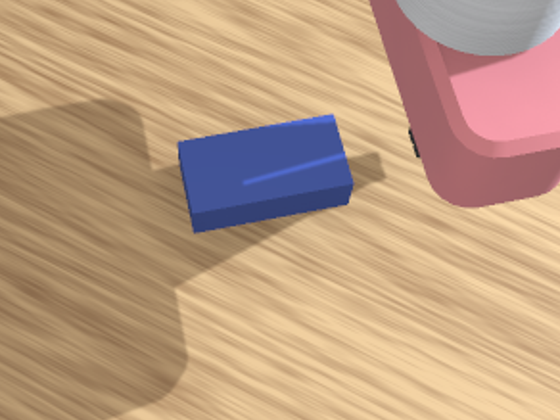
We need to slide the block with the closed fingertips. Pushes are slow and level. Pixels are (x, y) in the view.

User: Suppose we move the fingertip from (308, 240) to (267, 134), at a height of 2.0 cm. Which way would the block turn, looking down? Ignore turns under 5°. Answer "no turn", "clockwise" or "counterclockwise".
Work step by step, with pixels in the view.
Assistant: In the view, it goes mostly up.
The center of mass is at (263, 173). Projected to the push's height, it's at (264, 166).
The push's line passes right of the center of mass.
Pushing up, right of the center of mass, turns it counterclockwise.
Answer: counterclockwise
